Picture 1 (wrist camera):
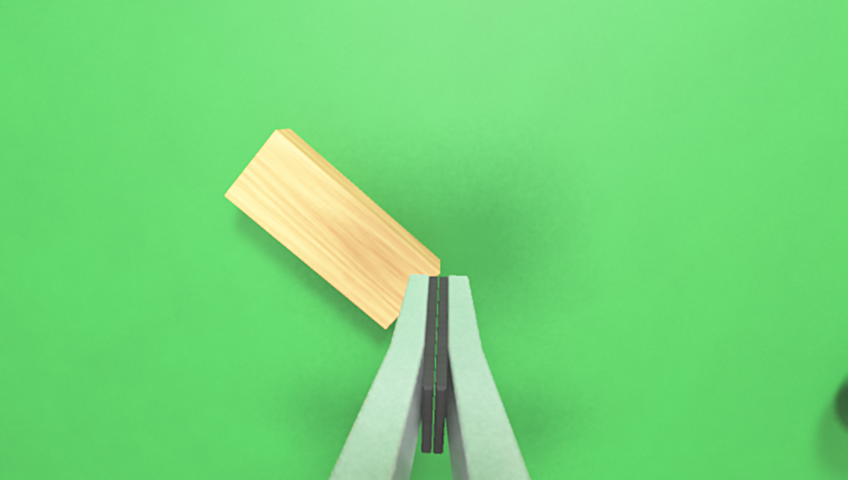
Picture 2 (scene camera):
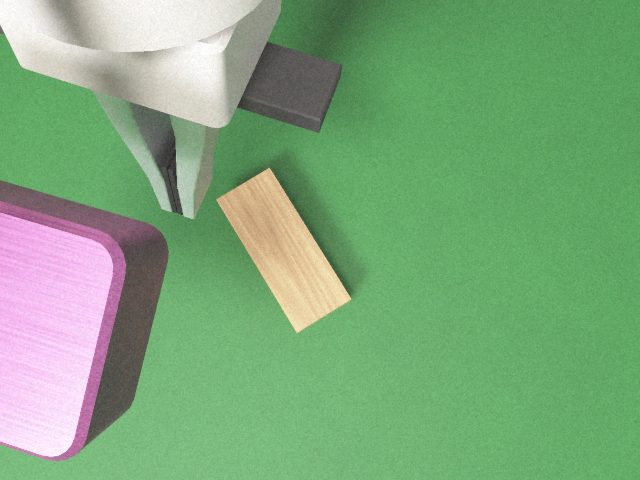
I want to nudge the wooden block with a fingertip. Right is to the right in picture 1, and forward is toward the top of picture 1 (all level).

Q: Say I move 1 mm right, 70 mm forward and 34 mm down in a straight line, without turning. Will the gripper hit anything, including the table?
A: No.
